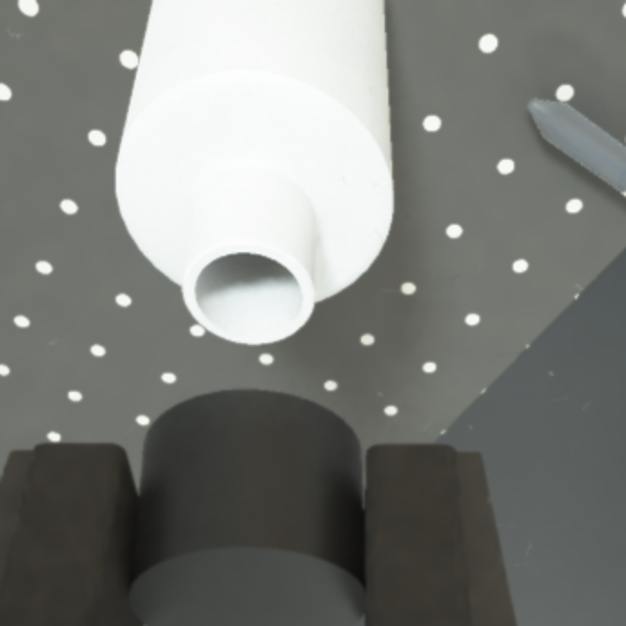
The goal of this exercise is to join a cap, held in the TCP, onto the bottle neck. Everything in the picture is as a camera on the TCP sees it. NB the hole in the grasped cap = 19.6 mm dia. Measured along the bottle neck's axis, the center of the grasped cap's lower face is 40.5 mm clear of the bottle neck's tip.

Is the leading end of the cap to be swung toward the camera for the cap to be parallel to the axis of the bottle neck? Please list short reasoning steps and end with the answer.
Leading end at (254, 455)
10 mm back along its center line: (251, 539)
If it were straight, that would be at (249, 534)
The difference has a component of 5.5 px away from the camera
At about 5.98 px/mm, that's 5.5 / 5.98 = 0.9 mm
Its rear end leans asin(0.9 / 10) = 5° that way, so its leading end points toward the camera
Final answer: No

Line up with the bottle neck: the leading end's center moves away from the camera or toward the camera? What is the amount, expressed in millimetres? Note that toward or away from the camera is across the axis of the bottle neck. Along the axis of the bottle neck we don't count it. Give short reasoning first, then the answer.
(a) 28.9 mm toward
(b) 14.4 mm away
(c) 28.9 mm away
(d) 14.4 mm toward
Leading end at (254, 455), bottle neck at (248, 296)
Gap along the axis ≈ 40.5 mm
Pushed straight on, it lands at (270, 209)
Its miss has a component of 88.6 px toward the camera
Scale that way ≈ 6.17 px/mm
Offset = 88.6 / 6.17 = 14.4 mm
Final answer: b

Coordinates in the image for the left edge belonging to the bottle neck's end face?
(182, 289)

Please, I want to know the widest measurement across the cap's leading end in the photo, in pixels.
218 px

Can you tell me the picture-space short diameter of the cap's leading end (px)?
124 px

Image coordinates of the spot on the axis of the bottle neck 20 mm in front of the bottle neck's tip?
(240, 403)

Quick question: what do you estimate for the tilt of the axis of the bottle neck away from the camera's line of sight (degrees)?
41°

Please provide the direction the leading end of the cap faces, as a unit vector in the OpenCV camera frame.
[-0.04, -0.87, 0.49]
